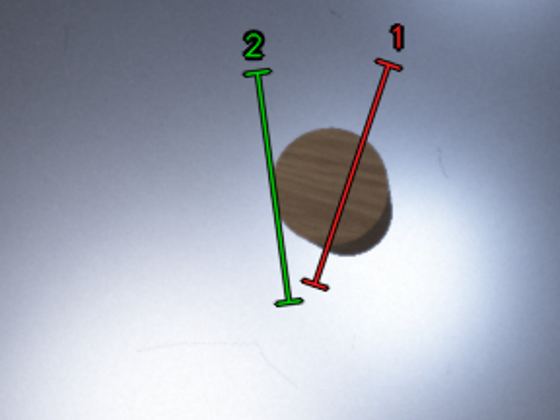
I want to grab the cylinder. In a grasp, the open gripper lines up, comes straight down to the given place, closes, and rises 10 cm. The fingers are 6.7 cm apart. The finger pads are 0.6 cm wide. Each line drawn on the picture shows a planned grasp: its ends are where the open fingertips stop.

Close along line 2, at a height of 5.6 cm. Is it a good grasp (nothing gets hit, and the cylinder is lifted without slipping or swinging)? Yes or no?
No
